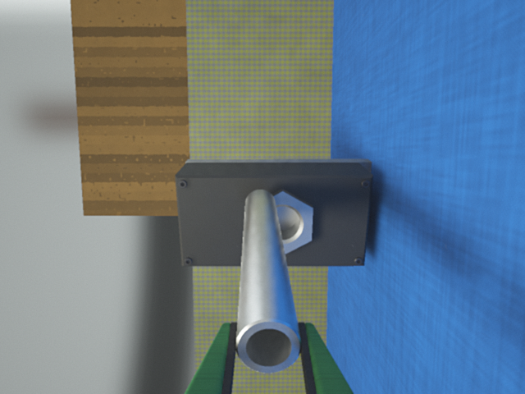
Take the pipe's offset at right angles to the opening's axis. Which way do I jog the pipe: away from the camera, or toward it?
away
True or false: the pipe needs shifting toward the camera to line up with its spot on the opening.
False
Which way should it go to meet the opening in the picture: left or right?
Right
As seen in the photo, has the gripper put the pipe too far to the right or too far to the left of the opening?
It has put it too far to the left.
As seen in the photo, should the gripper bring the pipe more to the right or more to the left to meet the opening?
It should bring it more to the right.
